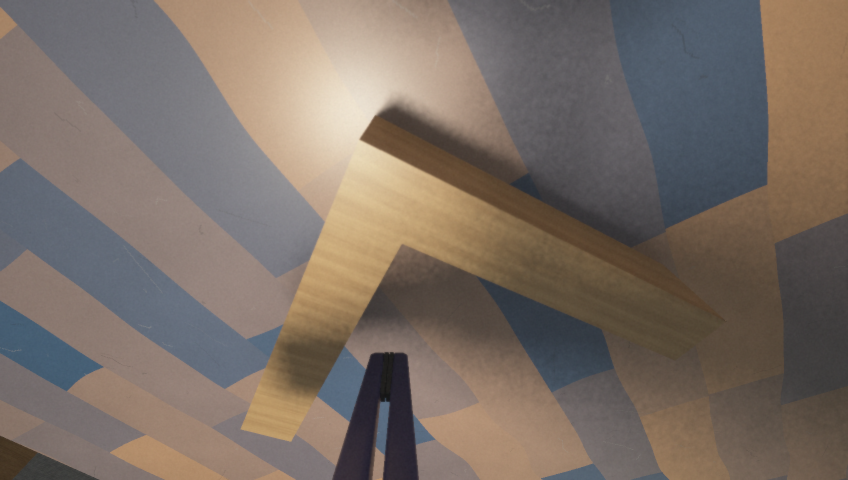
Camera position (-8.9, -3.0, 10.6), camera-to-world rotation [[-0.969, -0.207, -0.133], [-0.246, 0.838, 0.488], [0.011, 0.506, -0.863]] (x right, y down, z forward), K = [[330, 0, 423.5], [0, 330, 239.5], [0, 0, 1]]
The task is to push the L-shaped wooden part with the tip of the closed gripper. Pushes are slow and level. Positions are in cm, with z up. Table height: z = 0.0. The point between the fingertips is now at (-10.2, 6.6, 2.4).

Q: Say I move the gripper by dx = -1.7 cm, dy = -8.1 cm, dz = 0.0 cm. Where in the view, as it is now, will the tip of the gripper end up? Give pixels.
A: (519, 149)

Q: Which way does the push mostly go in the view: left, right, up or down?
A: up

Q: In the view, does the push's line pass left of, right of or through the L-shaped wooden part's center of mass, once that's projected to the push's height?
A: Through it

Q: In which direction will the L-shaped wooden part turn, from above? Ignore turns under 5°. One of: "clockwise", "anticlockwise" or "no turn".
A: no turn

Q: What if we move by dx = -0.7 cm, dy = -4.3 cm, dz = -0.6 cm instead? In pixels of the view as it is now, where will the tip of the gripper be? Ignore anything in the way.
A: (440, 254)

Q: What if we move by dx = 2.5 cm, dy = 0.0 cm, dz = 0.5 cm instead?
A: (316, 355)

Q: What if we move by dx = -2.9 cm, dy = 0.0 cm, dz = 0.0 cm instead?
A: (464, 368)

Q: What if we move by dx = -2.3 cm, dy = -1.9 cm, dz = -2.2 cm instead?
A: (458, 288)

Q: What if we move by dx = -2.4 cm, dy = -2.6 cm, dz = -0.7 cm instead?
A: (471, 301)
